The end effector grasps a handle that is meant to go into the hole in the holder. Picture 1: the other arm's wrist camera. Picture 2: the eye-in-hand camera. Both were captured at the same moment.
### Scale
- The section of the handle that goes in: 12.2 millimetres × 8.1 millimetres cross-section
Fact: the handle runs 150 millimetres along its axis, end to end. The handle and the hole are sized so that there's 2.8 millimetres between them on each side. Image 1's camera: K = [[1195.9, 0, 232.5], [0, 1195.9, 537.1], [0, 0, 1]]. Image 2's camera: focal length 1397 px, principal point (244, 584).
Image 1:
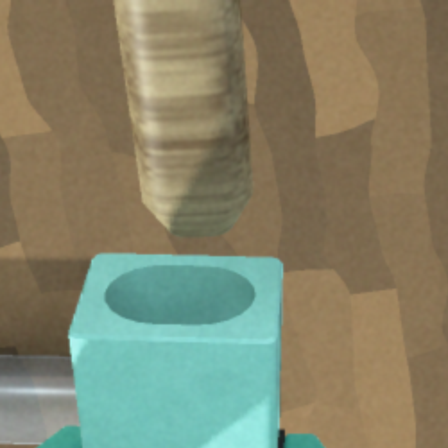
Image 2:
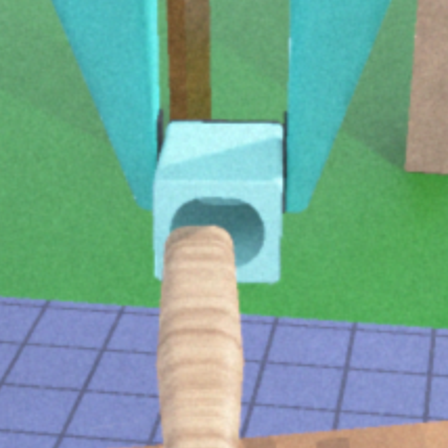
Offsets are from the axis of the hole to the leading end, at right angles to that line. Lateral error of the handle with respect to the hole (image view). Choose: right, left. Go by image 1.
Right
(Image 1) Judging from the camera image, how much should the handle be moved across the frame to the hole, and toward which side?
2.7 mm toward the left
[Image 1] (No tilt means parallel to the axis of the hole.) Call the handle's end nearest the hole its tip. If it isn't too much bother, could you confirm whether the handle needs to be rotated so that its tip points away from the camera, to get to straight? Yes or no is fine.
No
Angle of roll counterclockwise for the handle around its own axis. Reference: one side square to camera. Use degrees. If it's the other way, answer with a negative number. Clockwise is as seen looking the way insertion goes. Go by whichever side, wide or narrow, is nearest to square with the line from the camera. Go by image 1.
-7
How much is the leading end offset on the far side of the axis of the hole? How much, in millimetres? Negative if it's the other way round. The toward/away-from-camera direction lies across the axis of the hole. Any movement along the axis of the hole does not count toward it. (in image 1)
-2.1
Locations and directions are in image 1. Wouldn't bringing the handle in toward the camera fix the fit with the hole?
No
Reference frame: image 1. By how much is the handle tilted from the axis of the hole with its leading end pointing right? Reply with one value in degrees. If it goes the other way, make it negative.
4
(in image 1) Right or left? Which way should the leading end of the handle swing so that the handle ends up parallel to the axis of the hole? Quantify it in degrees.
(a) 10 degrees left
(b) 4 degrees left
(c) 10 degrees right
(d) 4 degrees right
b
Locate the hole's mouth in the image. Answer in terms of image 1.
(179, 293)
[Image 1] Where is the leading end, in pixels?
(200, 225)
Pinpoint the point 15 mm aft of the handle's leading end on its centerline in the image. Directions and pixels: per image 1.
(187, 96)
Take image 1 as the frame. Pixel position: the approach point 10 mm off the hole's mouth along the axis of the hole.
(176, 215)
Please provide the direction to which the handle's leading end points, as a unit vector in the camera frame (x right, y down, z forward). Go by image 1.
[0.07, 0.68, 0.73]
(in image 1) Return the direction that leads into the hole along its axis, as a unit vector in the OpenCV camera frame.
[0.01, 0.75, 0.66]
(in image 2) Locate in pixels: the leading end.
(198, 242)
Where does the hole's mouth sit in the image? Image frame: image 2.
(217, 233)
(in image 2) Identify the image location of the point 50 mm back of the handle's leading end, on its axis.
(199, 335)
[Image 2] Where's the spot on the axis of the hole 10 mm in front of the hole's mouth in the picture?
(215, 253)
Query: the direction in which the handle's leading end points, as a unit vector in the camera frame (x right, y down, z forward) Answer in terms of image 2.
[-0.03, -0.49, 0.87]
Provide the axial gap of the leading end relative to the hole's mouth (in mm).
9.8 mm
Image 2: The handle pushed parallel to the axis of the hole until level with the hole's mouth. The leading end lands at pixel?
(201, 223)
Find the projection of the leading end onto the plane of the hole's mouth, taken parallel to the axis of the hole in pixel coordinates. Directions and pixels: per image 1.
(203, 302)
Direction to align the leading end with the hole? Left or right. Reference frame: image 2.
Right
